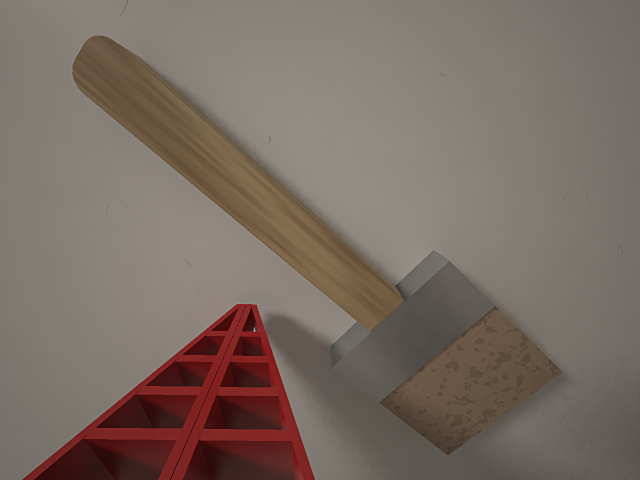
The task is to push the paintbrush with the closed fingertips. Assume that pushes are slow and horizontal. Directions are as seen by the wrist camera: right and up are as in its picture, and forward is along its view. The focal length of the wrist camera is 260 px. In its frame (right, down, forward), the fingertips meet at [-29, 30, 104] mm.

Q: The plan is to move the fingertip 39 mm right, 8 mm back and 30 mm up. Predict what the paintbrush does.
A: It slides, and turns clockwise by about 20° (seen from above).
